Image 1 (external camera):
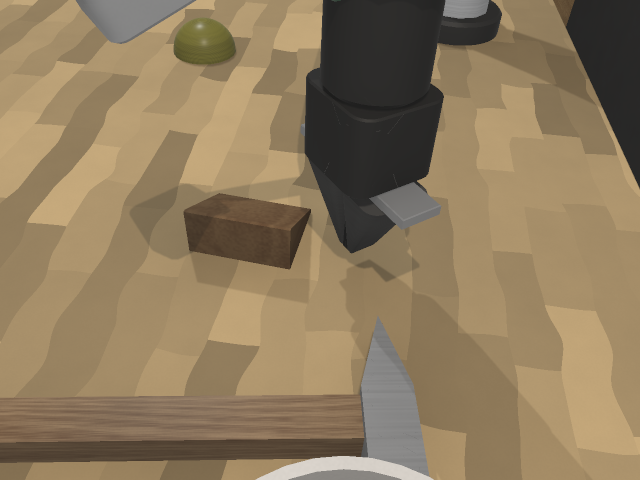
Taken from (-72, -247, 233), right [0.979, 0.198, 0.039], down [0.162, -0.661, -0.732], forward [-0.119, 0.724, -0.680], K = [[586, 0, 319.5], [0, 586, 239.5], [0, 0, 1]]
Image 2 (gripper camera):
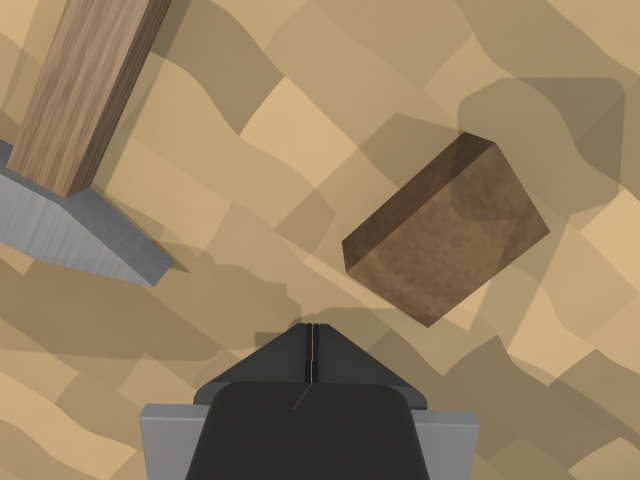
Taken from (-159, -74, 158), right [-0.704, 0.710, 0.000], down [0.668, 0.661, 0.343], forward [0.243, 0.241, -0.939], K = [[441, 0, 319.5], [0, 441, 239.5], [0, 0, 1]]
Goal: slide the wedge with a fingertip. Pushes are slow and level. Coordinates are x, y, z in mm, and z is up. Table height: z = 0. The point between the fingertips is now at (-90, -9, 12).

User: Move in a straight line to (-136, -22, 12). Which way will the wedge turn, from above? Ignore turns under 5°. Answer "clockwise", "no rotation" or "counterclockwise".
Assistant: clockwise

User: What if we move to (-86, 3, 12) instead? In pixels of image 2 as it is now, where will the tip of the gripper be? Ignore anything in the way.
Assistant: (326, 365)

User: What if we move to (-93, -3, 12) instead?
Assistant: (328, 345)
